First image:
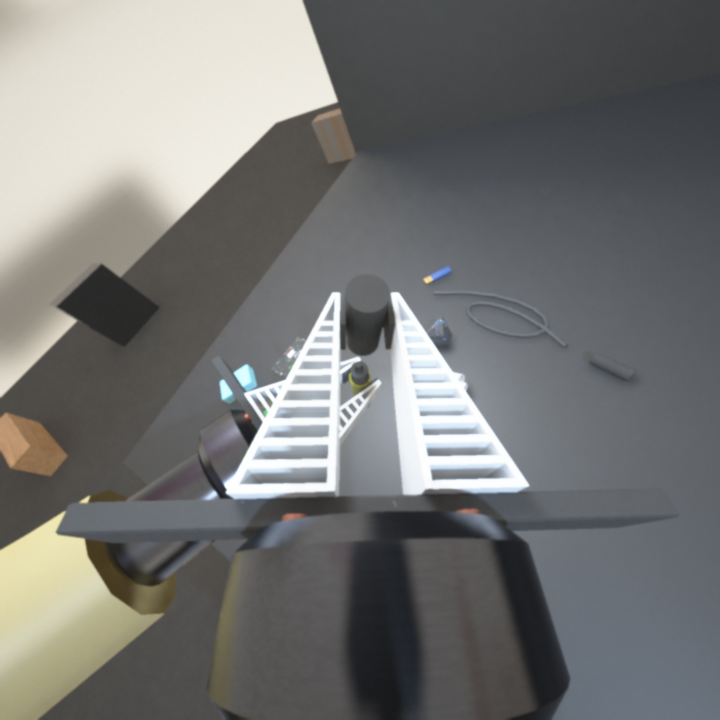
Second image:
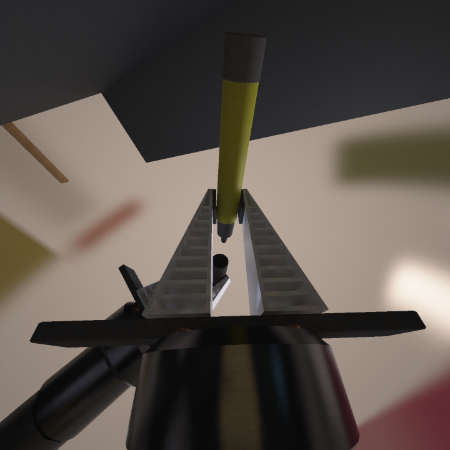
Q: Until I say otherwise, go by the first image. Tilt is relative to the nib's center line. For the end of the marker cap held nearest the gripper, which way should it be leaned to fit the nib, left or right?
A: left
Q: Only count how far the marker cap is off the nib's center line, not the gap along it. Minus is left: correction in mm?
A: -3 mm
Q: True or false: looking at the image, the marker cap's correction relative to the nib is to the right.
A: False
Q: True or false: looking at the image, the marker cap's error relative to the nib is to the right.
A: True
